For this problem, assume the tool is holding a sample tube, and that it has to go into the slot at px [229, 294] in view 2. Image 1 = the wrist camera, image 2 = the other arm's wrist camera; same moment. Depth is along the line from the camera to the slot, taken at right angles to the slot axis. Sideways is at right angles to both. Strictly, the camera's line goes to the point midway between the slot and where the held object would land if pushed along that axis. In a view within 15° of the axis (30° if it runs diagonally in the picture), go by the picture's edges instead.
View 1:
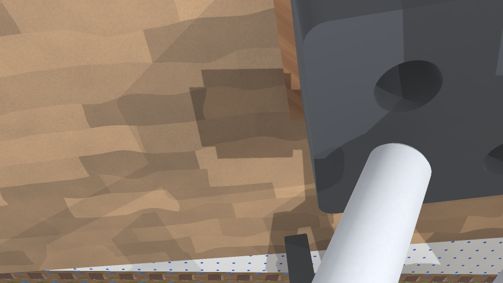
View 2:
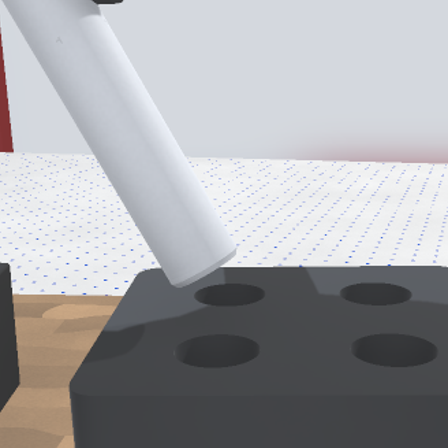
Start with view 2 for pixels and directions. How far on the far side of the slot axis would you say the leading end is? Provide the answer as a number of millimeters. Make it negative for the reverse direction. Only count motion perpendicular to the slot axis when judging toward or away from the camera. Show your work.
View 2: leading end at (207, 270), slot at (229, 294)
View 1: leading end at (400, 163), slot at (407, 87)
Let g be the gap along the axis, d the offset away from view 2's camera, and s the offset to the right in view 2
s ≈ -4.0 mm
In view 2 it looks 4.3 mm out along the axis: 0.95 g + 0.31 d = 4.3
In view 1 it looks 14.3 mm out along the axis: 0.7 g - 0.68 d + 0.19 s = 14.3
Solving: g = 8.8 mm, d = -13.1 mm
So: -13.1
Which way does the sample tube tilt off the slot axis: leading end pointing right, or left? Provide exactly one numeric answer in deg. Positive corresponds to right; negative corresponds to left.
28
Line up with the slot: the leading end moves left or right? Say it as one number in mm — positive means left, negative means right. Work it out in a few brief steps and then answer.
Leading end at (207, 270), slot at (229, 294)
Gap along the axis ≈ 8.8 mm
Pushed straight in, it lands at (208, 318)
Its miss has a component of 21.7 px left
Scale that way ≈ 5.48 px/mm
Offset = 21.7 / 5.48 = 4.0 mm
So: -4.0
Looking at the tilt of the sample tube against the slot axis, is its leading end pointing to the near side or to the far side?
Near side
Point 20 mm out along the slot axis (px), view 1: (440, 163)
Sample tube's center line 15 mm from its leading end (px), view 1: (379, 216)
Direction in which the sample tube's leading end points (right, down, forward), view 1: [0.47, -0.64, 0.61]
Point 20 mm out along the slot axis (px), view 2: (226, 190)
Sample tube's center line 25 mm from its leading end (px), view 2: (131, 141)
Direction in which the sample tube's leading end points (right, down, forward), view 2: [0.49, 0.86, 0.15]
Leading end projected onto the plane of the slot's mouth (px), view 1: (389, 133)
